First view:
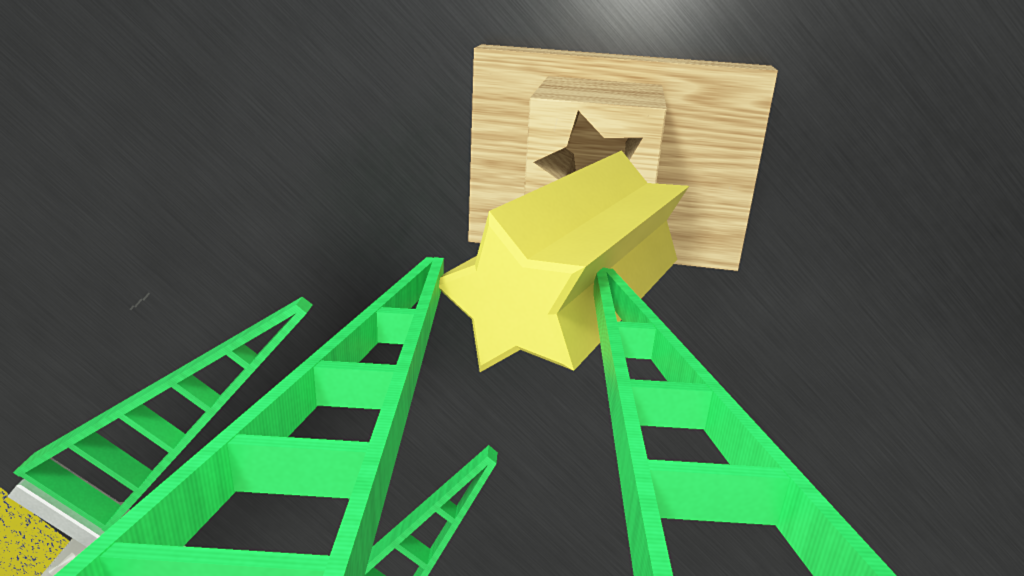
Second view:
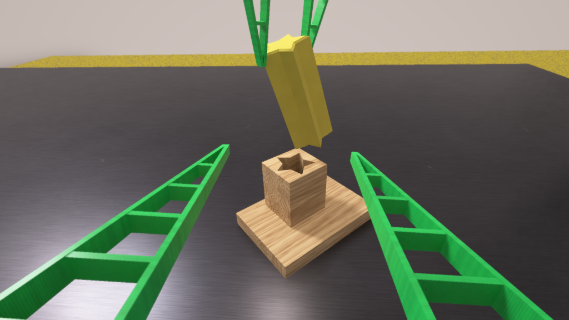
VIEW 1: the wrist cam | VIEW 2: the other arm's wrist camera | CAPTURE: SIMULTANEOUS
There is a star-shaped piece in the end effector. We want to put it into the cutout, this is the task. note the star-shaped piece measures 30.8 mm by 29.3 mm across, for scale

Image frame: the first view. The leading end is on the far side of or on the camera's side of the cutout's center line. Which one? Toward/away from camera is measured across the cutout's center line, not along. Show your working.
The first view: leading end at [634, 212], cutout at [590, 167]
The second view: leading end at [311, 137], cutout at [294, 163]
Let g be the gap along the axis, d the offset away from the first view's camera, and s the offset to the right in the first view
s ≈ 12.9 mm
In the first view it looks 8.7 mm out along the axis: 0.26 g + 0.96 d - 0.12 s = 8.7
In the second view it looks 18.7 mm out along the axis: 0.84 g - 0.43 d + 0.33 s = 18.7
Solving: g = 19.9 mm, d = 5.3 mm
Answer: far side
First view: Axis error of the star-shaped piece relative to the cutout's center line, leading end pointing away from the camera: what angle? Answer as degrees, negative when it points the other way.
3
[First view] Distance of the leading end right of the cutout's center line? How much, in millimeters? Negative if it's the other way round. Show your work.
Leading end at [634, 212], cutout at [590, 167]
Gap along the axis ≈ 19.8 mm
Pushed straight in, it lands at [634, 190]
Its miss has a component of 46.2 px right
Scale that way ≈ 3.59 px/mm
Offset = 46.2 / 3.59 = 12.9 mm
Answer: 12.9
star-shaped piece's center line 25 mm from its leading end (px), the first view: [600, 236]
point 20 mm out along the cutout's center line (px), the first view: [586, 187]
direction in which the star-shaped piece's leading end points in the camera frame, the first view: [0.45, -0.31, 0.84]
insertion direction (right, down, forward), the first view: [0.16, -0.40, 0.90]
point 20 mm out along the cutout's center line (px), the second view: [293, 140]
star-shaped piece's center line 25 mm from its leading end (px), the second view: [303, 110]
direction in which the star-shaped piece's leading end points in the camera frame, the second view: [0.29, 0.73, 0.62]
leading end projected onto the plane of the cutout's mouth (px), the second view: [311, 160]
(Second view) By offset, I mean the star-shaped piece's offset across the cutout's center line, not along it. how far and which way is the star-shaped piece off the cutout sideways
13.3 mm right
